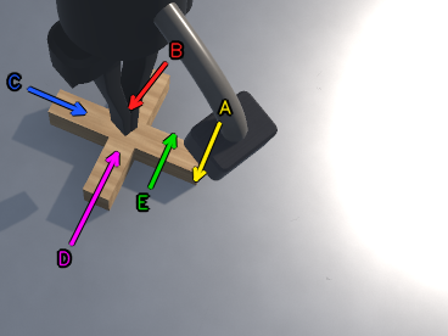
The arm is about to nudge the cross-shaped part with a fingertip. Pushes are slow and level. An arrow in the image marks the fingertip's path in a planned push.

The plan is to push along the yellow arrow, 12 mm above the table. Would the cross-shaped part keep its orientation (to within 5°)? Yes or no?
No
